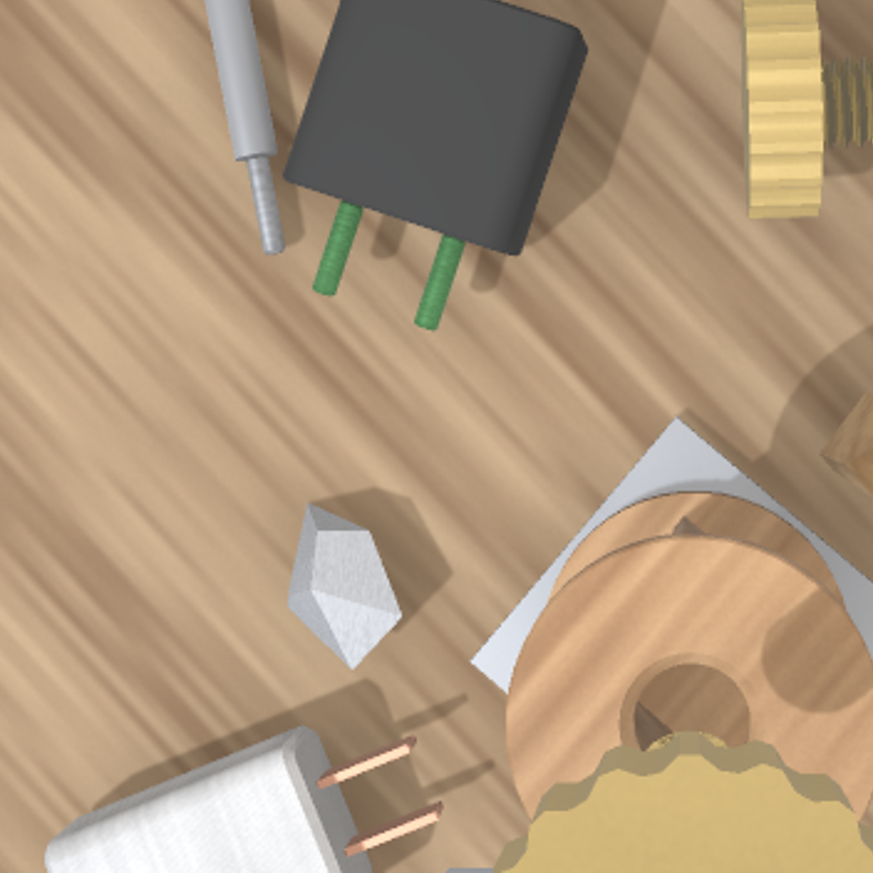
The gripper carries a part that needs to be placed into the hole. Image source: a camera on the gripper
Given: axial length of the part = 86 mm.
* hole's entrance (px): (691, 725)
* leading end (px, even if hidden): (690, 789)
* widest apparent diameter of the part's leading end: 113 px
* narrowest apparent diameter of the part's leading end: 109 px
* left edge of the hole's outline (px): (632, 723)
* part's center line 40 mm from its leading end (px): (693, 864)
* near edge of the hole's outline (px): (693, 666)
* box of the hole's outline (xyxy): [632, 666, 750, 784]
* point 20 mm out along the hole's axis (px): (690, 765)
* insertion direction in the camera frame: [0.04, 0.01, 1.00]
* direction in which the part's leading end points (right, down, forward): [0.03, 0.12, 0.99]

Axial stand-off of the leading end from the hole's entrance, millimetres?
Can't tell exactly when looking along the axis: about 3 to 28 mm. A look from the side would settle it.
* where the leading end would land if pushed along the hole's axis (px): (691, 743)

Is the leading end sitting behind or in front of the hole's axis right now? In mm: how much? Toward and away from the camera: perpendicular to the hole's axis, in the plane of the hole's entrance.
behind, 2.6 mm

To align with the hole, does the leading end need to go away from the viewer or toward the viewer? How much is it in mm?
toward, 2.6 mm

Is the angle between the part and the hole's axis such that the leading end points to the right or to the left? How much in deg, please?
left, 1°

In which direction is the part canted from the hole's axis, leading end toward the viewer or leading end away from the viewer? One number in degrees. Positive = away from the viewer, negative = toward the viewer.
6
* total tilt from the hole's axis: 6°
